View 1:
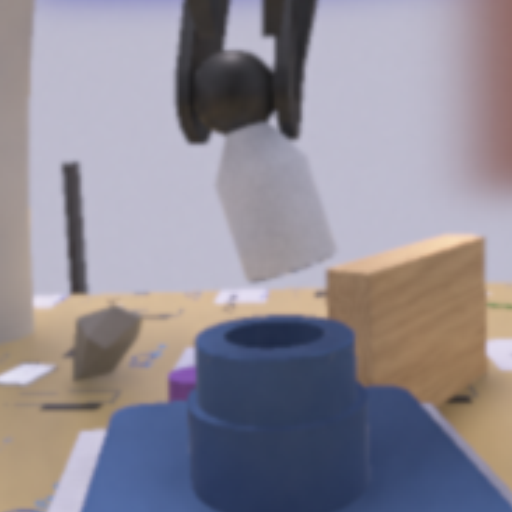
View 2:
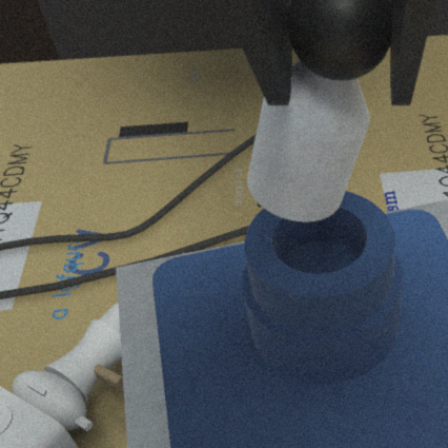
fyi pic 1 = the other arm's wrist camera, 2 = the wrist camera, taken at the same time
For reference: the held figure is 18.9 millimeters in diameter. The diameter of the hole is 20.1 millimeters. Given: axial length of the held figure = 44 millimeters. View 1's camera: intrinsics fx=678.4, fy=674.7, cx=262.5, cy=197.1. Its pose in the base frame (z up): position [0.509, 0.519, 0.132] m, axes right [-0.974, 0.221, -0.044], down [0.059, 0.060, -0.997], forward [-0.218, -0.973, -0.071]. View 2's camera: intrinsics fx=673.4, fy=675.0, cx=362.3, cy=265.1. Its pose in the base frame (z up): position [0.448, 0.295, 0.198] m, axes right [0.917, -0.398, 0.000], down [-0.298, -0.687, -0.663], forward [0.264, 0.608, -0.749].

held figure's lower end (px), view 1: x=292, y=266
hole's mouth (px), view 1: x=274, y=333
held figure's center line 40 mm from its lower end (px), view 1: x=228, y=72
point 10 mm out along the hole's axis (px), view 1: x=272, y=284
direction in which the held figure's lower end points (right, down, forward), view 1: [0.31, 0.95, 0.02]
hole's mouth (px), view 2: x=319, y=237
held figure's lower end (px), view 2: x=295, y=188
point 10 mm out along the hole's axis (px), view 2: x=317, y=202
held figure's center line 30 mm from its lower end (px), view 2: x=332, y=56
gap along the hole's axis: 13.6 mm
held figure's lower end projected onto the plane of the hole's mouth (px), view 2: x=299, y=236
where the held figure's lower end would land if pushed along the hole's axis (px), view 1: x=295, y=334
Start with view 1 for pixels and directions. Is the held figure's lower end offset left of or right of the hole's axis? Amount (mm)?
right, 4.1 mm
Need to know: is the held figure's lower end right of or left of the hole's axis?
right
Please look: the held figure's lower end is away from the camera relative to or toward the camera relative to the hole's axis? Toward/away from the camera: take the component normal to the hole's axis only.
toward
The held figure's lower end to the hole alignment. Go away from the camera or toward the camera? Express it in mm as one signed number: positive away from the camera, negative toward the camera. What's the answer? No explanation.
1.1
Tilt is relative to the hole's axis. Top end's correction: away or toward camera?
toward
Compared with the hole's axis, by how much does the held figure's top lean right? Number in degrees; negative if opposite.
-16
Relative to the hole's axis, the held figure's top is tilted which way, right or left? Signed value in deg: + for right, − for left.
-16
